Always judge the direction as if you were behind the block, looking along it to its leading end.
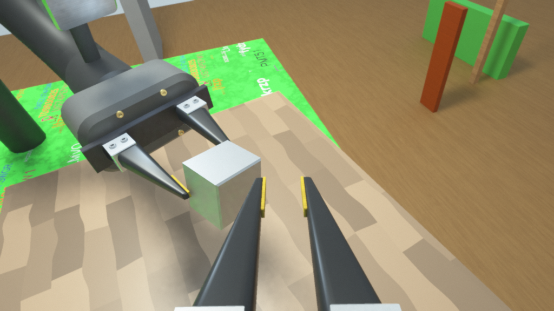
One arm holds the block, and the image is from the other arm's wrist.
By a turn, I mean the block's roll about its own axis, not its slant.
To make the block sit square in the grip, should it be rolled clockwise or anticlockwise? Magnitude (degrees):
clockwise, 12°

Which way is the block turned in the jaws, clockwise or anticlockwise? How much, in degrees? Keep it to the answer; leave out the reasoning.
anticlockwise, 12°
